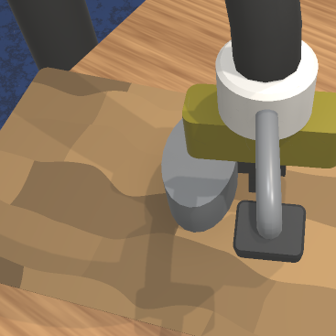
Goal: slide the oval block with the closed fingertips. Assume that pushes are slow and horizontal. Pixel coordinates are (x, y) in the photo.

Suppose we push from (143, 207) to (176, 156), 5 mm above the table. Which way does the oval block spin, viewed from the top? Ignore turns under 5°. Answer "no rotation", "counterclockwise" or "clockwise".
clockwise

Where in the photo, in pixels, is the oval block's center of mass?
(201, 168)

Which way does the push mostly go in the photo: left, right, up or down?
up
